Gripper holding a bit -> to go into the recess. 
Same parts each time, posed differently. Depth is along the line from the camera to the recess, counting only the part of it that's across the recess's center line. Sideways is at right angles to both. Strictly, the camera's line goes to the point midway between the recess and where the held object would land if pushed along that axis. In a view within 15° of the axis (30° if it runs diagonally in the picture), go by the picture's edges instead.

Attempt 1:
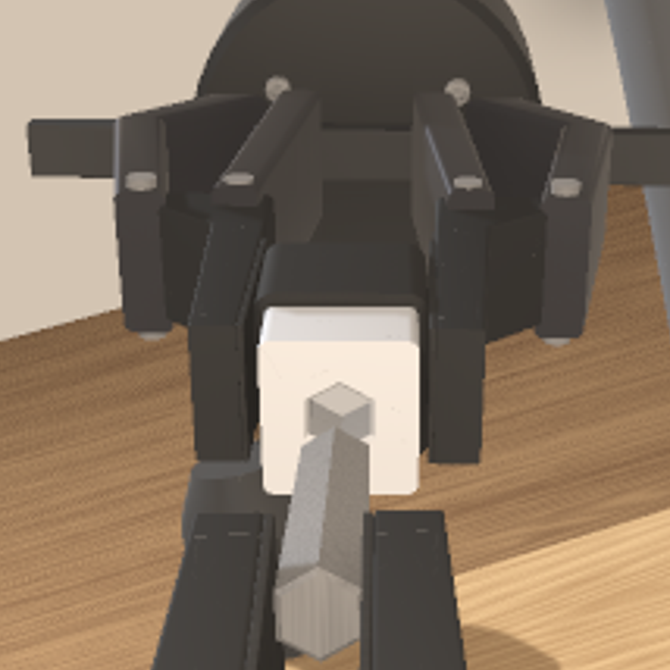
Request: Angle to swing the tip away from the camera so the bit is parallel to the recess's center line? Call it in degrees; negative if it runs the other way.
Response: -10.9
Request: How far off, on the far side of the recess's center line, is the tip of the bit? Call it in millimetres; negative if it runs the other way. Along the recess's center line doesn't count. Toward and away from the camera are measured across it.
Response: -4.1
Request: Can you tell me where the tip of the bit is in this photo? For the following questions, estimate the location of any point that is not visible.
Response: (335, 462)
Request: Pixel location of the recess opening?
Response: (339, 419)

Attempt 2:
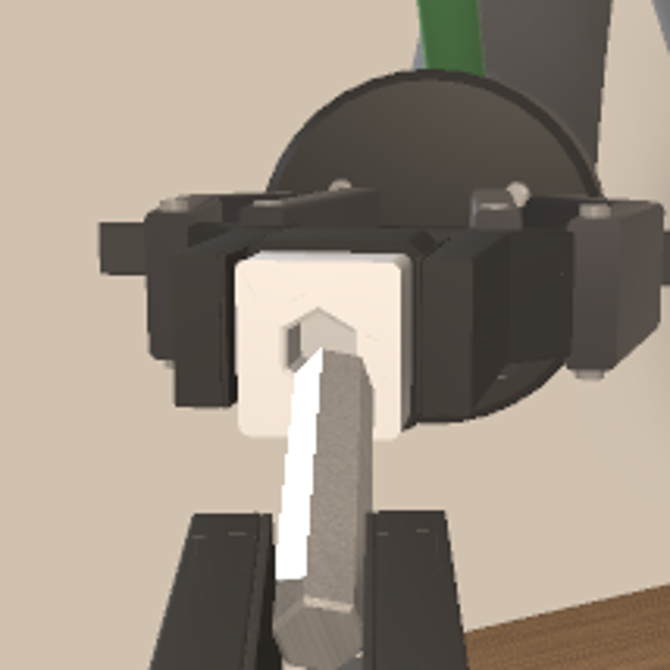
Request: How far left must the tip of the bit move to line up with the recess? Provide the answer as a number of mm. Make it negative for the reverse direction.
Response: 4.4
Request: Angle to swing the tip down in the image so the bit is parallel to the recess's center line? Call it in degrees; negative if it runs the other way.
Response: 18.7
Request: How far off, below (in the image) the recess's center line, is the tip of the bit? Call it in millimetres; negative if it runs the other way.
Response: 0.9
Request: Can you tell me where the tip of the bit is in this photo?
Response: (335, 380)
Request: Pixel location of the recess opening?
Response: (318, 350)

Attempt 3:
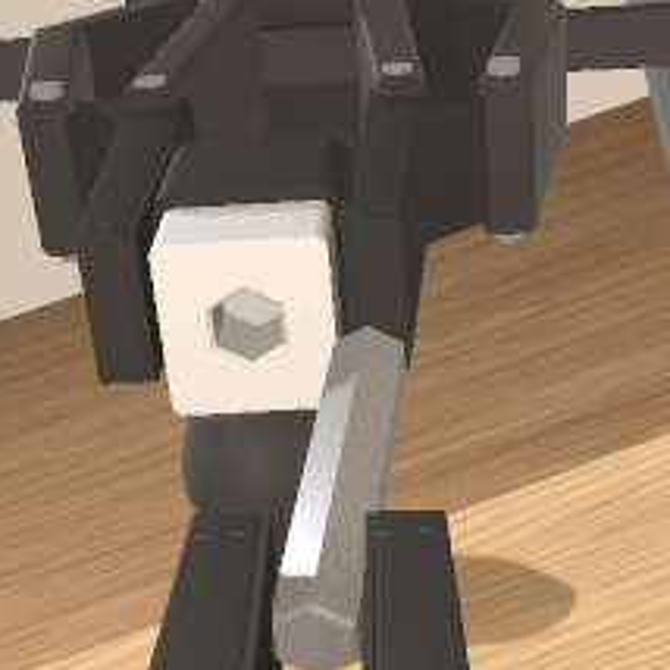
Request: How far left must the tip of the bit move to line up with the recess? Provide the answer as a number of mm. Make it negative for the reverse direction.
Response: 14.0
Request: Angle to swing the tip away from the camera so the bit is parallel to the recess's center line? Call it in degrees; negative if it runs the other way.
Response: 7.2
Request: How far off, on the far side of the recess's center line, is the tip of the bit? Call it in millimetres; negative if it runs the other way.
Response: -2.7
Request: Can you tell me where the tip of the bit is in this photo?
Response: (370, 357)
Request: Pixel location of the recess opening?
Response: (247, 328)

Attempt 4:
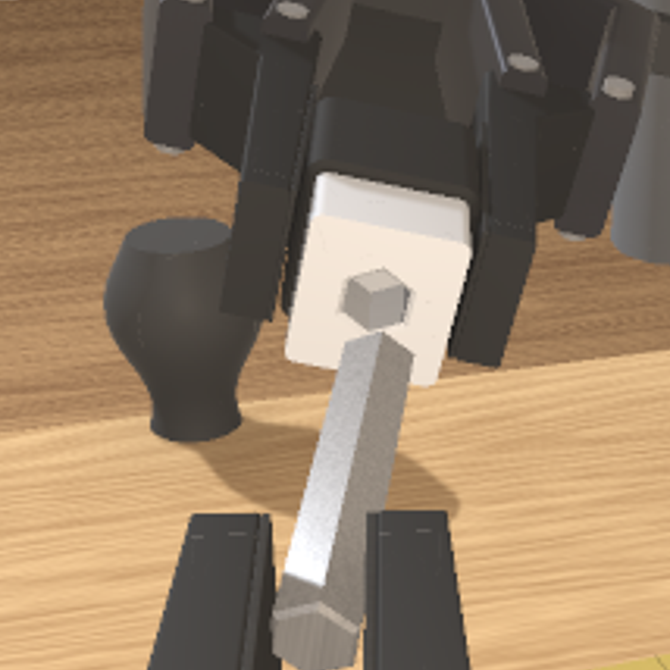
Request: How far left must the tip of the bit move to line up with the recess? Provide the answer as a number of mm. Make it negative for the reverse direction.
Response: 0.5
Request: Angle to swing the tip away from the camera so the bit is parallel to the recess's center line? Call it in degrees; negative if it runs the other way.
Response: -0.8
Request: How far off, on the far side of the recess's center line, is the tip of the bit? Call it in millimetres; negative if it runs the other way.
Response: -7.2
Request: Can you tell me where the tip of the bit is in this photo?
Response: (377, 362)
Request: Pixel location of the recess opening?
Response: (375, 304)

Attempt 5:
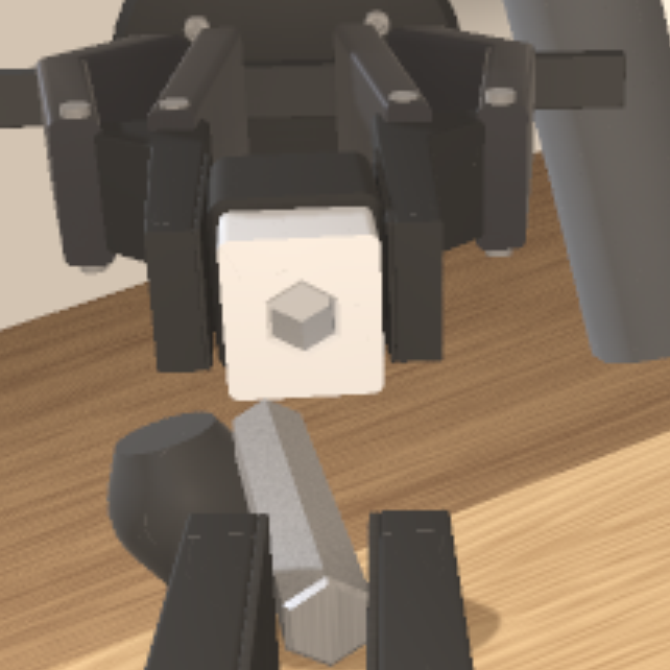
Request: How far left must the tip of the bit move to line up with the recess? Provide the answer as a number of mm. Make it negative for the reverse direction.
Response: -5.2
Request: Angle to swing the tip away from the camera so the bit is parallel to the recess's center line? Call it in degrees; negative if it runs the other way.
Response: -4.7
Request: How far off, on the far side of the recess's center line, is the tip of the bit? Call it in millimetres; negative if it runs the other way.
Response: 3.2
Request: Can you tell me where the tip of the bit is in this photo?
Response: (267, 433)
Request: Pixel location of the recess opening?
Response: (303, 319)

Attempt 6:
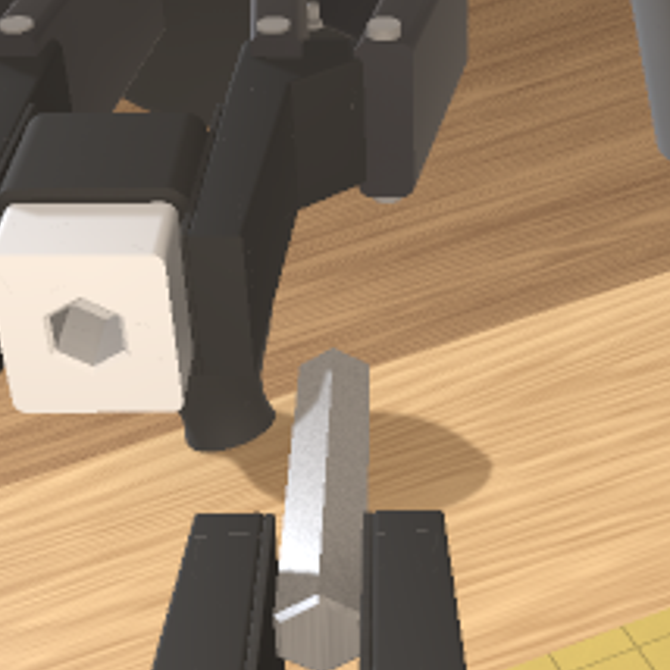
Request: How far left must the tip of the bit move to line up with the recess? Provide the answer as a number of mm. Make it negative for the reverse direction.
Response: 28.1
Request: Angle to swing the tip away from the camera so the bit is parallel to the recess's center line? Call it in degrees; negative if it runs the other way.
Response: -6.9
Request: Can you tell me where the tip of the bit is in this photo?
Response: (335, 380)
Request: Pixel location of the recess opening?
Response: (86, 336)

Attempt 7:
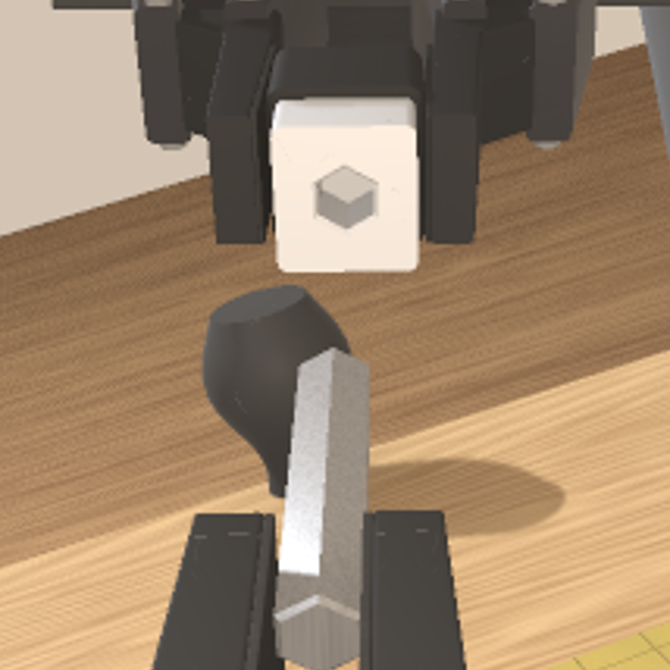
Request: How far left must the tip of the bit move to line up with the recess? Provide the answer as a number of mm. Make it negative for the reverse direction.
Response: 0.0
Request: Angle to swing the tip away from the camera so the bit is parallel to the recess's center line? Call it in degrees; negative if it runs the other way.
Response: 0.0
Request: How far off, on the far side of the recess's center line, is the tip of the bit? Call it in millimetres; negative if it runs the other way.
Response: 0.0
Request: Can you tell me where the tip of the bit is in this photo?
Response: (335, 380)
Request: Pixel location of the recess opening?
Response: (345, 200)

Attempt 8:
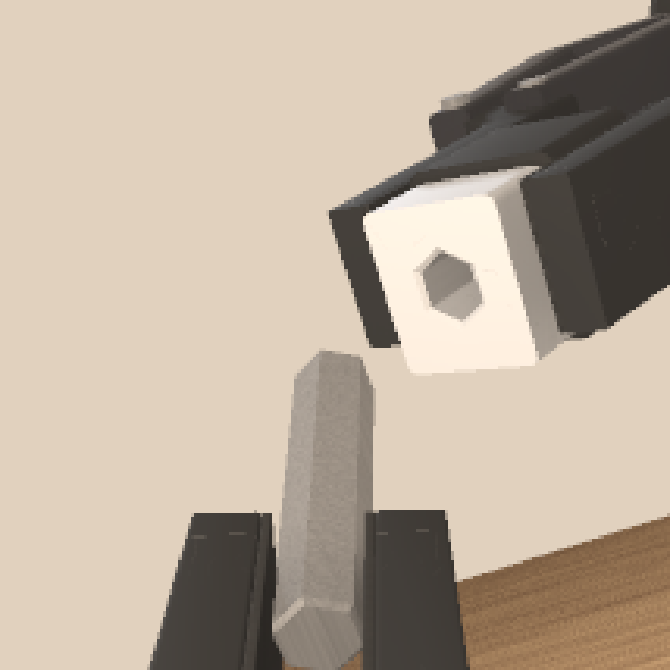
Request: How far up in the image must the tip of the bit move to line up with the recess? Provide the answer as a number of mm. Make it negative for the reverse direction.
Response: 1.5
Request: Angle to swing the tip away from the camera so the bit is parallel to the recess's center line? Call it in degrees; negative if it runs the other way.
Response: -27.3
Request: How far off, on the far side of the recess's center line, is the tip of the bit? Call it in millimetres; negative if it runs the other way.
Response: 0.6
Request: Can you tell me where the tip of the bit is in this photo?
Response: (334, 380)
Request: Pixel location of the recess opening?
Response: (449, 289)
